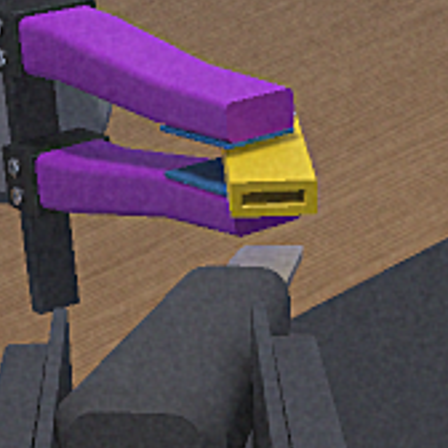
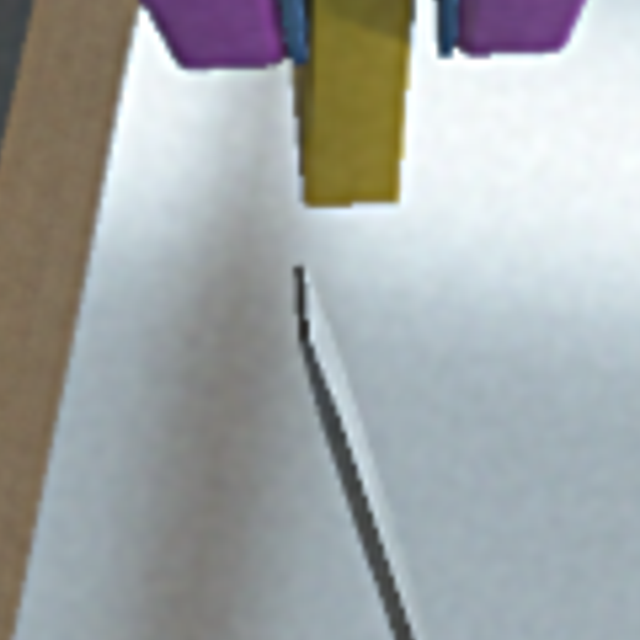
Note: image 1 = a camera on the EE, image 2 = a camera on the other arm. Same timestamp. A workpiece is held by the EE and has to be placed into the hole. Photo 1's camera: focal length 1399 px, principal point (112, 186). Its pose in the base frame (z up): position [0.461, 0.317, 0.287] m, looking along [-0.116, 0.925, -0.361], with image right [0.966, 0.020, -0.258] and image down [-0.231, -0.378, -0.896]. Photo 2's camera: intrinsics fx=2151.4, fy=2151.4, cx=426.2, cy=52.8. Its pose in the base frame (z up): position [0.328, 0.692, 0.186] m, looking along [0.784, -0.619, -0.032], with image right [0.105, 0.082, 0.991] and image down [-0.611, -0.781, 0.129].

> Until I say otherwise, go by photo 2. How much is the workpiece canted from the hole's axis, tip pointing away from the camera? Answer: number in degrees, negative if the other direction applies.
8
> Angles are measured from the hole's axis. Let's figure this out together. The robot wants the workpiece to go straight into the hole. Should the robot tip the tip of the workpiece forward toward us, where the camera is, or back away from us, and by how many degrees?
Forward toward us, 8 degrees.
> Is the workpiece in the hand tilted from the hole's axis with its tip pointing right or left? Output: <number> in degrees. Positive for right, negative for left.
-17
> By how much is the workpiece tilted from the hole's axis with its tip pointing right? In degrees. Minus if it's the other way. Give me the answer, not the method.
-17
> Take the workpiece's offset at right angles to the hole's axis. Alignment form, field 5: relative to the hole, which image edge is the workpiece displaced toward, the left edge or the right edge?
Left edge
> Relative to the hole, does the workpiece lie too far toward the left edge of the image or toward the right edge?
It lies too far toward the left edge.
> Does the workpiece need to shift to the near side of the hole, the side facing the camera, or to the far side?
far
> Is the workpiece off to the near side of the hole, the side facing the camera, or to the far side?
near
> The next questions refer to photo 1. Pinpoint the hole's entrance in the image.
(273, 198)
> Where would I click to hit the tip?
(275, 247)
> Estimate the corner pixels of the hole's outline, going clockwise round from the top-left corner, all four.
(242, 193), (304, 191), (304, 203), (242, 206)
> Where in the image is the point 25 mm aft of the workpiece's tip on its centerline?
(262, 266)
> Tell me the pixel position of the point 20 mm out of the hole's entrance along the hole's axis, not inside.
(282, 237)
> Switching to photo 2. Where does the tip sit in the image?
(301, 301)
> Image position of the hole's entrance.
(343, 133)
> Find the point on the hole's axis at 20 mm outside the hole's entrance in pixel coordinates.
(334, 309)
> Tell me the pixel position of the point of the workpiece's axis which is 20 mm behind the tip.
(359, 476)
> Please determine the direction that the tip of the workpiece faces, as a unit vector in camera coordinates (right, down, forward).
[-0.23, -0.84, -0.49]
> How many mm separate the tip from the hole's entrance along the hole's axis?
18 mm
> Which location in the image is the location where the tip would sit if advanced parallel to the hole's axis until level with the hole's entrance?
(308, 143)
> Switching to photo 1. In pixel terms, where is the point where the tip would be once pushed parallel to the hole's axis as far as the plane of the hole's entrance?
(267, 212)
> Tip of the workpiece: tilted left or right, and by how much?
Right by 6°
